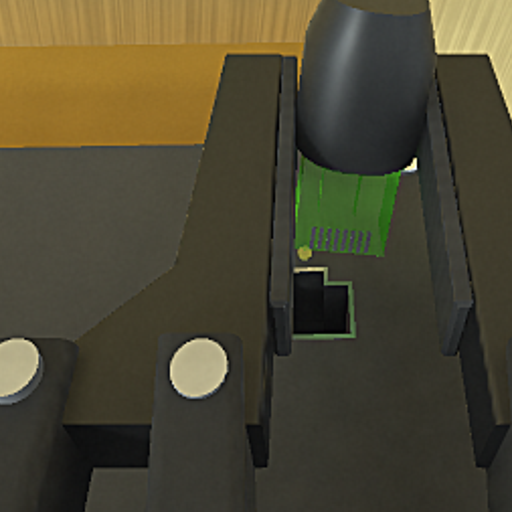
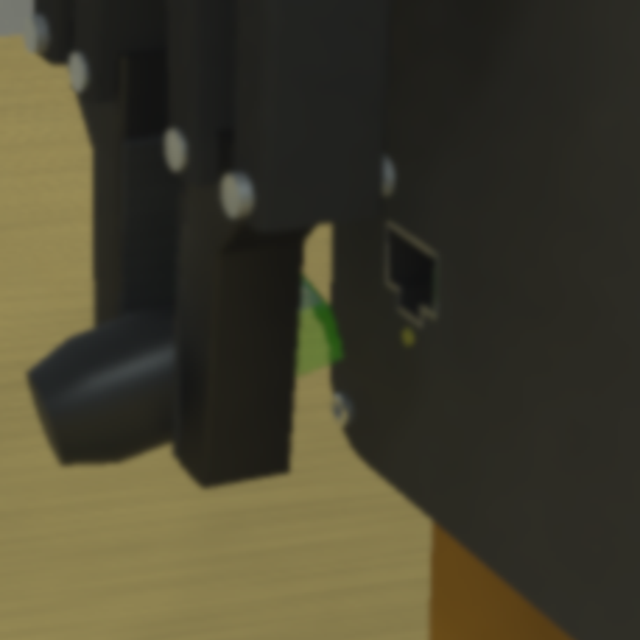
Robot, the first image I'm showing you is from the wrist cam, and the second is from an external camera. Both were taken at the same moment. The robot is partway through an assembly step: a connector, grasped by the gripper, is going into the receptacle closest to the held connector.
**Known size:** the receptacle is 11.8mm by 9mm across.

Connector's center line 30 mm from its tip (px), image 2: (80, 405)

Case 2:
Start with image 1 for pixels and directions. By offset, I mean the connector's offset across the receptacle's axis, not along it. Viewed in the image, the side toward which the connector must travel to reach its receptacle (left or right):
Left

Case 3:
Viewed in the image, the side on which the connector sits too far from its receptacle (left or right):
Right
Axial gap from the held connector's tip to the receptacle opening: 9.3 mm
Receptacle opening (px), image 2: (411, 269)

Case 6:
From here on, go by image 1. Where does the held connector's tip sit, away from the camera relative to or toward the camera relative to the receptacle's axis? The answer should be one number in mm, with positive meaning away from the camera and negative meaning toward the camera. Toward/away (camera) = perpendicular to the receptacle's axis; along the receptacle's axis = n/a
5.5
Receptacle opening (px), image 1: (305, 309)
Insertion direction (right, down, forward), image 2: [0.88, -0.10, 0.47]

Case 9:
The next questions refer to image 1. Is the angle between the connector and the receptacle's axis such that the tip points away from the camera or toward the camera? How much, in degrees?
Toward, 16.2°

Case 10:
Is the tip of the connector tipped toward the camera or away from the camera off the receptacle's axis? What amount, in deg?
Toward, 16.2°
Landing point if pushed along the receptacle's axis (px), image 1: (335, 272)
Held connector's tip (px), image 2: (322, 312)
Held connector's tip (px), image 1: (336, 235)
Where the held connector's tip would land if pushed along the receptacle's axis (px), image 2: (393, 300)
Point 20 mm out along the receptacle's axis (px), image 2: (254, 294)

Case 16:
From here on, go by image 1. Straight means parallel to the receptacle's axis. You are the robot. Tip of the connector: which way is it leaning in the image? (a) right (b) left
b
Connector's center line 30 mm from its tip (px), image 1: (372, 30)
